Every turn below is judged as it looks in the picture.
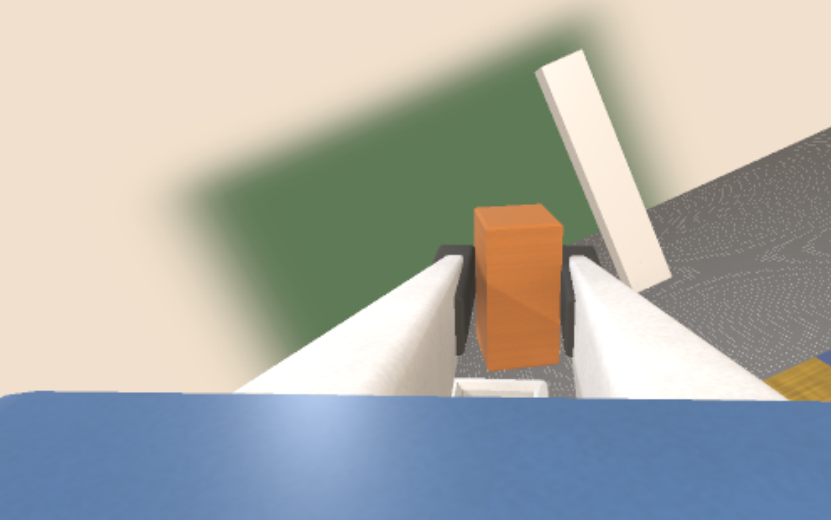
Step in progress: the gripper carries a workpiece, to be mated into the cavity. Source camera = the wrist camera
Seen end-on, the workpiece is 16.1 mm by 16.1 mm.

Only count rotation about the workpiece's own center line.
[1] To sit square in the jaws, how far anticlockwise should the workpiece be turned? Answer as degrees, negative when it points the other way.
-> -13

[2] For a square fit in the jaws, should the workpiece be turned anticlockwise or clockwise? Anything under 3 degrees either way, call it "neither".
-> Clockwise
